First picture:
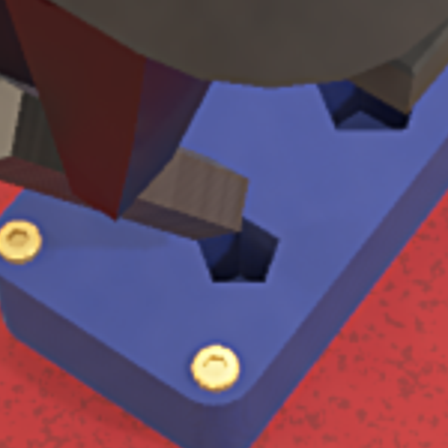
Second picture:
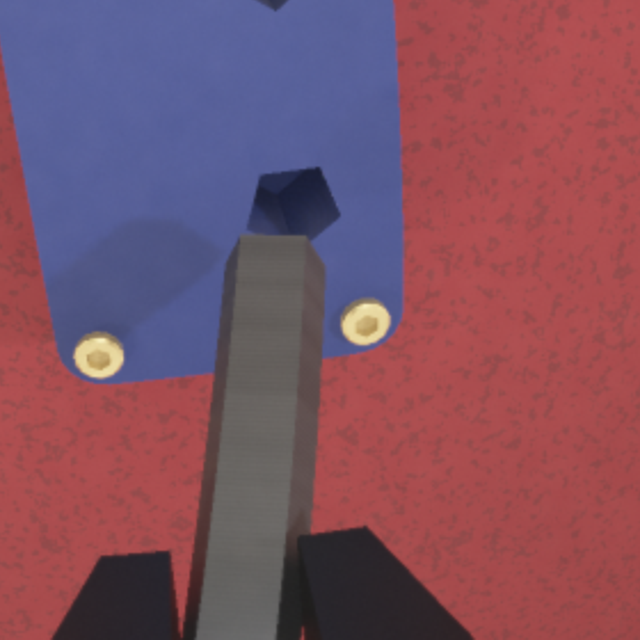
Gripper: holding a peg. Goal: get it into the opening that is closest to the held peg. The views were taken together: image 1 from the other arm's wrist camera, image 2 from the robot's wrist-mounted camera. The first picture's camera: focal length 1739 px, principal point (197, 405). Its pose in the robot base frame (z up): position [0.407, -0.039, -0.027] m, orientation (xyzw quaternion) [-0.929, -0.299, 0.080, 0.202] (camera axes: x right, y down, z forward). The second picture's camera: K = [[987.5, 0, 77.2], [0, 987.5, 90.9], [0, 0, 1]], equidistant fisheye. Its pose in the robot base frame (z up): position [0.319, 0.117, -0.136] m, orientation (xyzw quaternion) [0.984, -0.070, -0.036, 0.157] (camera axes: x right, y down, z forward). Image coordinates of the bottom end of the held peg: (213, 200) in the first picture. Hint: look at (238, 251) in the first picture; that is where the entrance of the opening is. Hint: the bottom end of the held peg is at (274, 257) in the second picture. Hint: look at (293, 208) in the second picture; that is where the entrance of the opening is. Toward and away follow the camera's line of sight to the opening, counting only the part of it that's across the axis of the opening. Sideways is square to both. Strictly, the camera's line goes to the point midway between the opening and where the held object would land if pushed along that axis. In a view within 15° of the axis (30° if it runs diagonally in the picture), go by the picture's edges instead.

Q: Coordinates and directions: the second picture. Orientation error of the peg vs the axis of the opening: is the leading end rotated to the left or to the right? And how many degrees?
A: right, 18°
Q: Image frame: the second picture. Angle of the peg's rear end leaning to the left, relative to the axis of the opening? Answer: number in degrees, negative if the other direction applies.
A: 18
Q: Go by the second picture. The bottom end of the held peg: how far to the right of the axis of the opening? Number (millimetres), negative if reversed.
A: -3.8
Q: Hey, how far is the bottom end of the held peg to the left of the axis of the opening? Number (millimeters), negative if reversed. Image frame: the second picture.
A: 3.8
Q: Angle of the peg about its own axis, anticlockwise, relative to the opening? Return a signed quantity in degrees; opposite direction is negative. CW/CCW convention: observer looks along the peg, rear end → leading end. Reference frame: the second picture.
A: 0
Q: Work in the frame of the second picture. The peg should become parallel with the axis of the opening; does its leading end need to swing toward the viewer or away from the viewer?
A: away
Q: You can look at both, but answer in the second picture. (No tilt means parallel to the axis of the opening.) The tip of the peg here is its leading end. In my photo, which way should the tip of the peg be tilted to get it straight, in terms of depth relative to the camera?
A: Away from the camera
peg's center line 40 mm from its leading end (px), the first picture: (51, 143)
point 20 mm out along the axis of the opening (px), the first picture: (237, 176)
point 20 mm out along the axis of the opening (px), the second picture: (320, 288)
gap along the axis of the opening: 10.9 mm
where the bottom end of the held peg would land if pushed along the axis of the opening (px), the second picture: (263, 216)
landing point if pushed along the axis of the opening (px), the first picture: (215, 240)
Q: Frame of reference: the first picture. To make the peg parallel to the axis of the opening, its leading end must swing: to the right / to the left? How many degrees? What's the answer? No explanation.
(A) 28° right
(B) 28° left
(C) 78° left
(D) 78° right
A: B
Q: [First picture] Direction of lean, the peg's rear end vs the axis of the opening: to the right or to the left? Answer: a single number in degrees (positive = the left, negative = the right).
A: 28
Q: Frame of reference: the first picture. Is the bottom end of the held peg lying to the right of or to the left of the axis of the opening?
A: left
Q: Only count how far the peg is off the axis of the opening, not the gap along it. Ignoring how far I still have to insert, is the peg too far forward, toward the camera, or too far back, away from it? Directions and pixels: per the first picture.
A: It's too far back.
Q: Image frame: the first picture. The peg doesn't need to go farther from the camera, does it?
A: No, it doesn't.
